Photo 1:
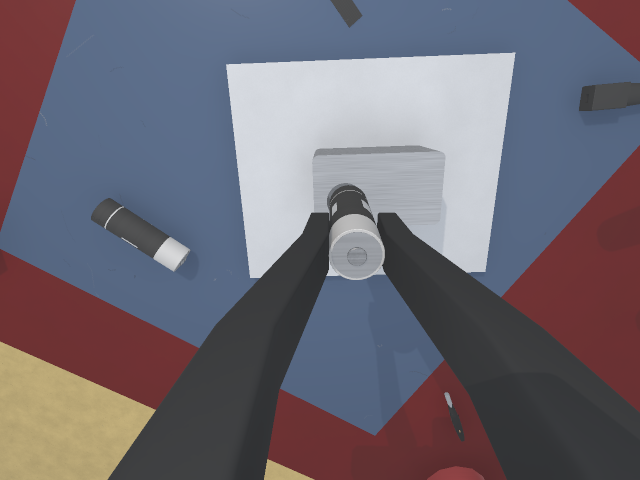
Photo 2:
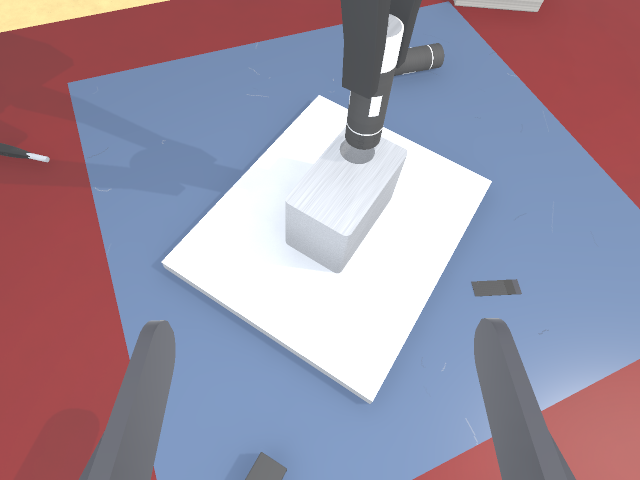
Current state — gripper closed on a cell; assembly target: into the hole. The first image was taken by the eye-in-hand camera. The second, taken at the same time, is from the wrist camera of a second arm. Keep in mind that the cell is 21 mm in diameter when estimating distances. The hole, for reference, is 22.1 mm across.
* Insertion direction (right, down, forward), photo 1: [0.01, -0.33, 0.94]
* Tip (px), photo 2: (362, 137)
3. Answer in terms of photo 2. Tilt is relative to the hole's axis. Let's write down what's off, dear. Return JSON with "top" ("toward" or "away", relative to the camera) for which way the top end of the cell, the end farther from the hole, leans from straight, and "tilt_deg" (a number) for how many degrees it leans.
{"top": "away", "tilt_deg": 2}
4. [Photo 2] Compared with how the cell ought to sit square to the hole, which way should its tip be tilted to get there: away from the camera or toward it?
Away from the camera
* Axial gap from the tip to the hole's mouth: 13.6 mm
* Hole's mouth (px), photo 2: (357, 150)
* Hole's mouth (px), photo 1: (345, 201)
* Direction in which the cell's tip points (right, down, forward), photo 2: [-0.04, 0.53, 0.85]
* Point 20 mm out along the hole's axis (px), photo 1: (347, 209)
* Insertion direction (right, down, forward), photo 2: [-0.07, 0.49, 0.87]
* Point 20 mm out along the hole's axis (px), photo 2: (362, 127)
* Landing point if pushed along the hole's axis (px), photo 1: (346, 198)
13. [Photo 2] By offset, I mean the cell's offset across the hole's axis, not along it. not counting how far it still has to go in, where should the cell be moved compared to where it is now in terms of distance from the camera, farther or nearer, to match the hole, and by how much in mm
farther, 1.5 mm
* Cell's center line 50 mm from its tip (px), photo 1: (353, 236)
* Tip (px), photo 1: (348, 203)
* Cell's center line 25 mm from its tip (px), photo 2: (368, 103)
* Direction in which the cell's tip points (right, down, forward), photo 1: [0.03, -0.38, 0.93]
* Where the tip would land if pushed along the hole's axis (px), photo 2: (359, 152)
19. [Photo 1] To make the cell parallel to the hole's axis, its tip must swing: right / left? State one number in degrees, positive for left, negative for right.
1
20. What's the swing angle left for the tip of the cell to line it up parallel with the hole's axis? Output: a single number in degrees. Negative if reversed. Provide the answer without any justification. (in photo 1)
1
